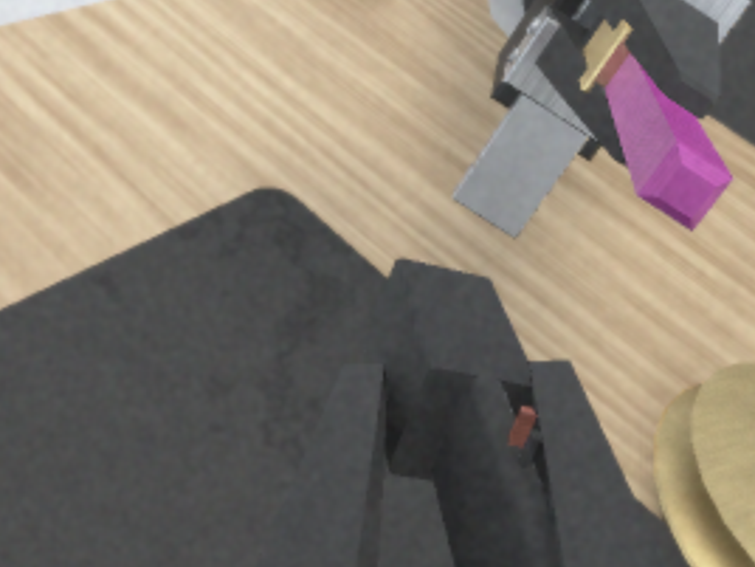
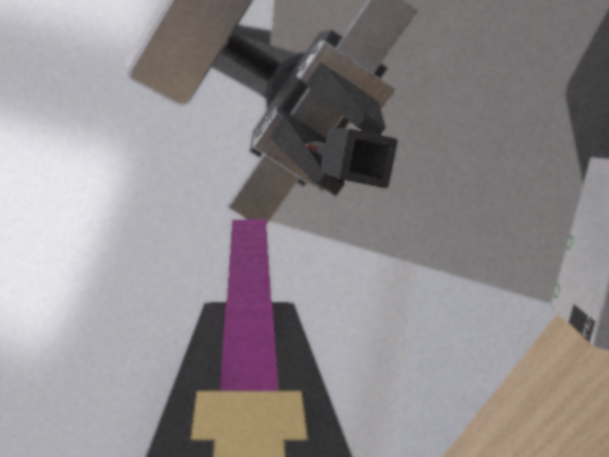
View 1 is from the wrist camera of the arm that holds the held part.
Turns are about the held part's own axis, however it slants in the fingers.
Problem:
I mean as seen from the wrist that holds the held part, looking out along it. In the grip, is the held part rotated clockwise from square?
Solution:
yes

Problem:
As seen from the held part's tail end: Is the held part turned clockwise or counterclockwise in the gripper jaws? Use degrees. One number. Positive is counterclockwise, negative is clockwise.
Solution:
-21.5

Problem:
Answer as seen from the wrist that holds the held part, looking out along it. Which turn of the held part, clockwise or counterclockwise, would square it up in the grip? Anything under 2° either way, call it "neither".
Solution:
counterclockwise
